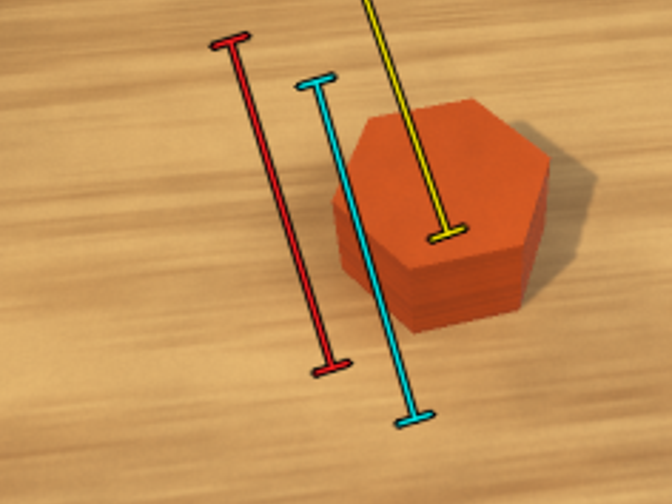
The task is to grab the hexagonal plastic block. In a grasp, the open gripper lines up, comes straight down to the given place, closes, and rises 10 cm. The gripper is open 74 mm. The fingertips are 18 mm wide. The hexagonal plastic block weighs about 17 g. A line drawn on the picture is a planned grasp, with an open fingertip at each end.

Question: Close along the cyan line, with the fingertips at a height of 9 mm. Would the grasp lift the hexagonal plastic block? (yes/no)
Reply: yes
